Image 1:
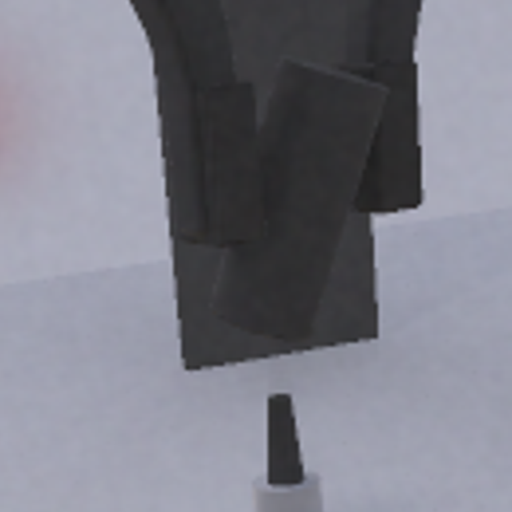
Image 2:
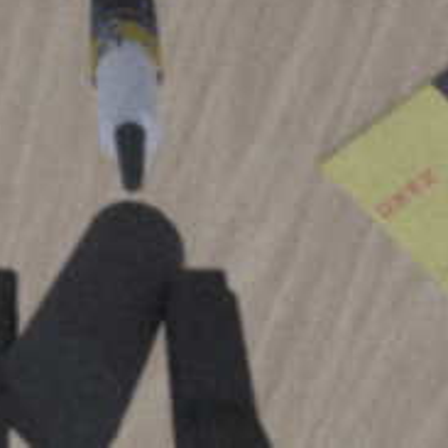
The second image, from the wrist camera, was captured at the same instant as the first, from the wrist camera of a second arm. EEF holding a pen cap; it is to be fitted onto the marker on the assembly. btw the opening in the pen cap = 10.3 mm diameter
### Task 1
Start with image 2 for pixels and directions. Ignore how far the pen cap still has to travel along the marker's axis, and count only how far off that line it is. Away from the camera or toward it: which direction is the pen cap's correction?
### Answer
Toward the camera.
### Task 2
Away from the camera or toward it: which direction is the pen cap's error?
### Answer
Away from the camera.
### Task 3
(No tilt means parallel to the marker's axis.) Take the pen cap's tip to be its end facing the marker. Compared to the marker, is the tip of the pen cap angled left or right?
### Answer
Right.
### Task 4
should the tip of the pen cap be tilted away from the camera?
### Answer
no
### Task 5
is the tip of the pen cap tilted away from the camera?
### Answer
yes
